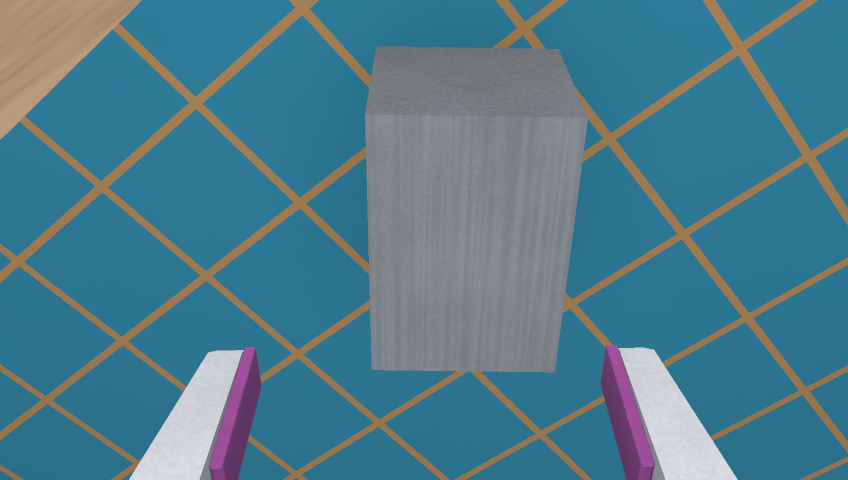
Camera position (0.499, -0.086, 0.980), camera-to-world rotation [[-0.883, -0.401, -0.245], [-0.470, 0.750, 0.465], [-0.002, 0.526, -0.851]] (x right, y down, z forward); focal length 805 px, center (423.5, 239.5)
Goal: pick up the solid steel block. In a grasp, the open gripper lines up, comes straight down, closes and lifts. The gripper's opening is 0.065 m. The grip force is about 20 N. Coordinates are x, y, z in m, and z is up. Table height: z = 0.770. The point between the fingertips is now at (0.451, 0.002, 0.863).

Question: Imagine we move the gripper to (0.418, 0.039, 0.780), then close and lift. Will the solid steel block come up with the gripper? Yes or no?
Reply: No

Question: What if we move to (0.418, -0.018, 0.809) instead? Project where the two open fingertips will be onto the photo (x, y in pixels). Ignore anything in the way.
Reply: (454, 211) and (721, 209)

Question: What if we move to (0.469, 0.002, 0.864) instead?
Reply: (167, 333) and (522, 331)

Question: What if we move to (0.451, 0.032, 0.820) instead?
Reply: (245, 332) and (503, 330)
